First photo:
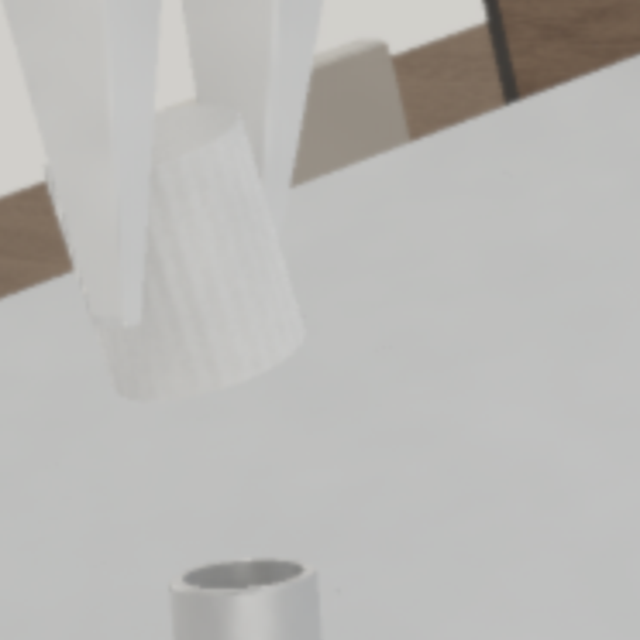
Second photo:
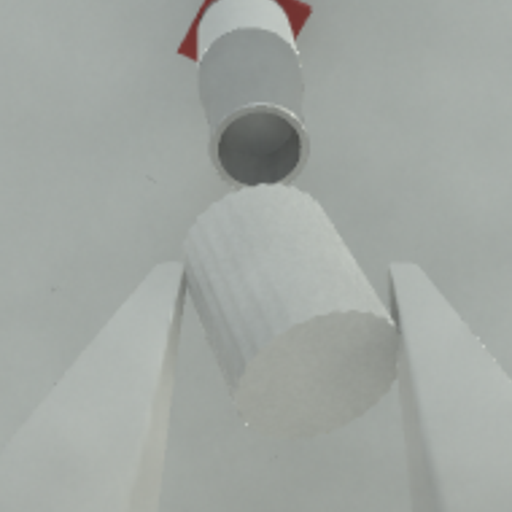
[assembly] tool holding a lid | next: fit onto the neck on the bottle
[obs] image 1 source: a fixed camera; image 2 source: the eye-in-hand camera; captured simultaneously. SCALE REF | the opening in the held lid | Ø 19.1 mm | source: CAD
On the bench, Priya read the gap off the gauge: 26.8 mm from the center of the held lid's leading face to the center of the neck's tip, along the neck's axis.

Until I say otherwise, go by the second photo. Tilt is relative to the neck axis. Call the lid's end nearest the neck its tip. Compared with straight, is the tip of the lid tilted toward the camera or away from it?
The tip is tilted 7° toward the camera.
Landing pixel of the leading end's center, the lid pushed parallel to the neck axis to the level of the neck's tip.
(246, 168)
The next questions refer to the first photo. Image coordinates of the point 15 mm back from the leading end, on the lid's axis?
(174, 248)
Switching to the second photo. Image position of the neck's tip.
(259, 149)
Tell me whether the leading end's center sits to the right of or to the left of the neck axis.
Left
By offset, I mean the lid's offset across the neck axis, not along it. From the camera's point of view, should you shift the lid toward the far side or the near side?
The near side
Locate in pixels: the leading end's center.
(255, 248)
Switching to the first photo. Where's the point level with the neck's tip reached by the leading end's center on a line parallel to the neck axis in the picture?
(225, 569)
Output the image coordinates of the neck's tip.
(243, 574)
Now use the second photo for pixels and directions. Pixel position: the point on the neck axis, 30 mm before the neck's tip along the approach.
(271, 239)
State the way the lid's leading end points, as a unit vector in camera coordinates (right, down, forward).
[-0.34, -0.55, 0.76]
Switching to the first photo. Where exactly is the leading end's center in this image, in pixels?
(208, 359)
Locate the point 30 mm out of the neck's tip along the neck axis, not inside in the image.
(225, 337)
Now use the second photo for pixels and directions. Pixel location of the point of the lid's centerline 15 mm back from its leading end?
(286, 310)
